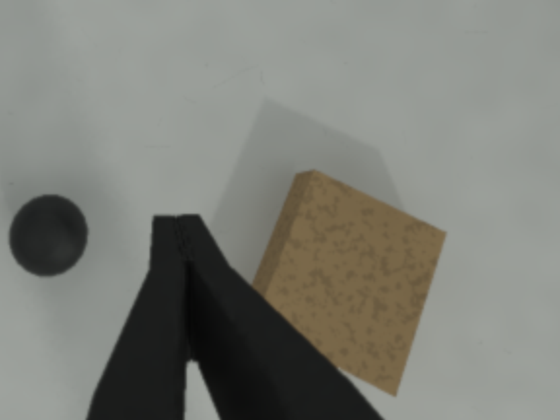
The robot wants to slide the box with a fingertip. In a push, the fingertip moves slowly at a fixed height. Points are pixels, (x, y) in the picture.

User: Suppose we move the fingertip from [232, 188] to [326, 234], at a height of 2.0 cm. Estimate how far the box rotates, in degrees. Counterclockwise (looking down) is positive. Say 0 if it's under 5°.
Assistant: -7
